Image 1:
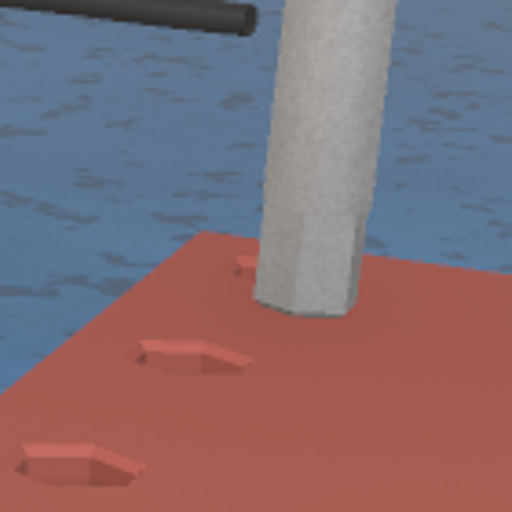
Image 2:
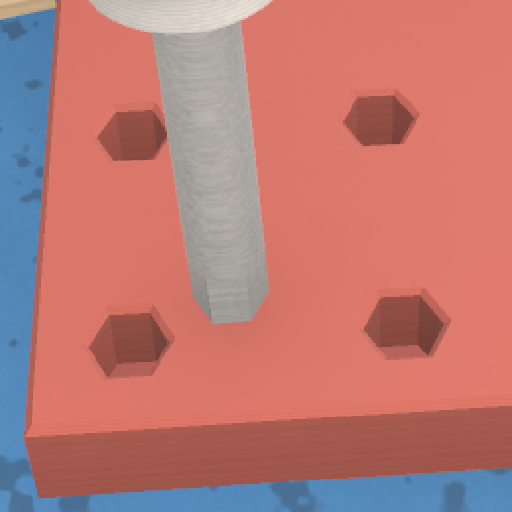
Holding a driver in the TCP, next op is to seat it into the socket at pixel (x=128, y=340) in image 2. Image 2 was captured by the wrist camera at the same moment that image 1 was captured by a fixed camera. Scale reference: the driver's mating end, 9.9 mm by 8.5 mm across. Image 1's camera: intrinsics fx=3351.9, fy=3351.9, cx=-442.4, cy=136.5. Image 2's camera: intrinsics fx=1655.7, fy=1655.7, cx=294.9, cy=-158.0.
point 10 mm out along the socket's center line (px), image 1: (289, 171)
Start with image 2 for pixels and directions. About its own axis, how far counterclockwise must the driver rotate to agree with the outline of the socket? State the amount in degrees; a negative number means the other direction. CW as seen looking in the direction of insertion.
0
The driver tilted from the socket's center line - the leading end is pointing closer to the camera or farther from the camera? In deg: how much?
1 degree closer
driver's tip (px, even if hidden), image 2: (231, 296)
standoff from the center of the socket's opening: 0.3 mm
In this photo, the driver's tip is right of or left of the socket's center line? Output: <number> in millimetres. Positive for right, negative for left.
13.6
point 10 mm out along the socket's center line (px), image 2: (120, 293)
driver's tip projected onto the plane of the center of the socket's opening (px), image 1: (304, 310)
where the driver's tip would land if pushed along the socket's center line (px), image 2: (231, 298)
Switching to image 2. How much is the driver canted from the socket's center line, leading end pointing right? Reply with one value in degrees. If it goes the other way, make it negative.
1
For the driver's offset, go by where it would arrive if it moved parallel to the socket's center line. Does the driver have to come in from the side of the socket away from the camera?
Yes
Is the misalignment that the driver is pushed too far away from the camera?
Yes
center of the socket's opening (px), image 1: (280, 271)
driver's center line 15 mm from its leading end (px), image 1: (322, 150)
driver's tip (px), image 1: (304, 307)
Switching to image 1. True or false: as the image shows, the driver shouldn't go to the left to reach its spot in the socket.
False
